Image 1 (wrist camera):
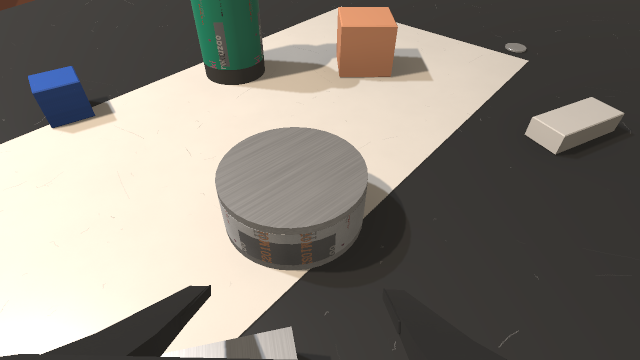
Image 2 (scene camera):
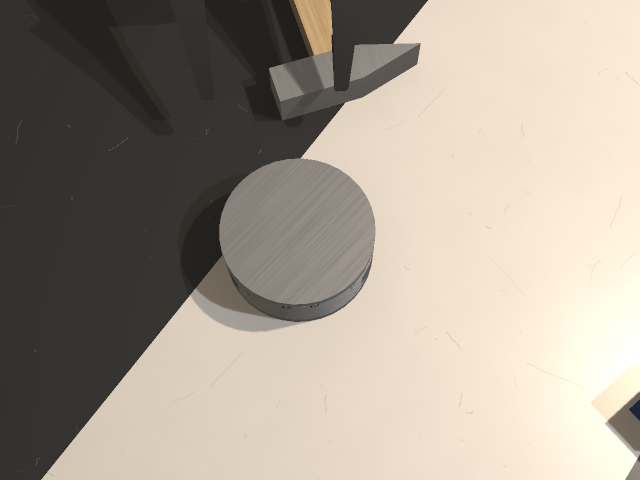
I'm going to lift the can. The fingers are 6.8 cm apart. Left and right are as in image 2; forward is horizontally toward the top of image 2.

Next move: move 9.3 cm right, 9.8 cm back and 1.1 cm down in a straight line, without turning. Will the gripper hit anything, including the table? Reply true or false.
true
